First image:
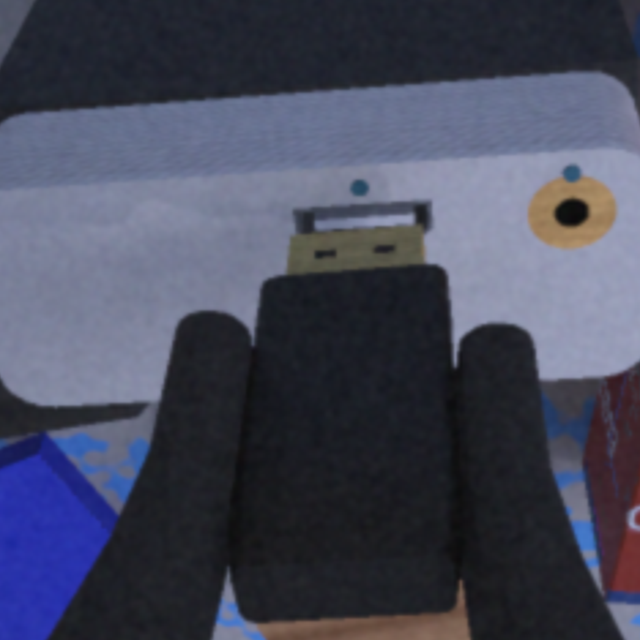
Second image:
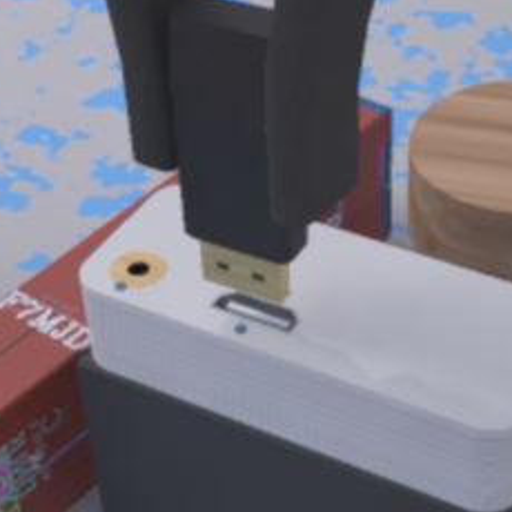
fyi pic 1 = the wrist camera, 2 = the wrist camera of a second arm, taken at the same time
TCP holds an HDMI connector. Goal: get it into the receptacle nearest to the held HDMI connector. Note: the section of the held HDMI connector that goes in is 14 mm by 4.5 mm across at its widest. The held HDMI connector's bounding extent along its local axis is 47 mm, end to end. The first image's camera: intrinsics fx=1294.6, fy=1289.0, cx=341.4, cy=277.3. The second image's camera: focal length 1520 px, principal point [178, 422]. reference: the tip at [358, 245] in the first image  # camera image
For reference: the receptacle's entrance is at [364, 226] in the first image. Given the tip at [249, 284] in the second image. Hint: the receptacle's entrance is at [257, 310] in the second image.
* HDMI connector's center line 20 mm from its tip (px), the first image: [353, 366]
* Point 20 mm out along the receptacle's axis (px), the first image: [360, 338]
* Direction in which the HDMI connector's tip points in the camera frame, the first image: [0.03, -0.59, 0.81]
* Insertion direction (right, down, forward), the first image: [0.03, -0.59, 0.81]
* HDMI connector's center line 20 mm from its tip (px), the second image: [242, 178]
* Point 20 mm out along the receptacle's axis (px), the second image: [251, 209]
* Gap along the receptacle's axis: 7.1 mm
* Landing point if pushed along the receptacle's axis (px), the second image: [251, 319]
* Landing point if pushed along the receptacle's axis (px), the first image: [360, 209]
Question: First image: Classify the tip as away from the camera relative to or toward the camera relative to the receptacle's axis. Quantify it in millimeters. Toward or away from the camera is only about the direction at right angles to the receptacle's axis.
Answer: 2.3 mm toward
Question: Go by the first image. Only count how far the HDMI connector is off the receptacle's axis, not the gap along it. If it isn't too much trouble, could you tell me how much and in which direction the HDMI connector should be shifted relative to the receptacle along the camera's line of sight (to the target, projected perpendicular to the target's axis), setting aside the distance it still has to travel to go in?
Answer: 2.3 mm away from the camera
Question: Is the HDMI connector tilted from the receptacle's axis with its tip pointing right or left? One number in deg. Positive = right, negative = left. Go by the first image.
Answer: 0
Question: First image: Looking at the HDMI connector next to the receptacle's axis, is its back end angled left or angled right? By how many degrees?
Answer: 0°
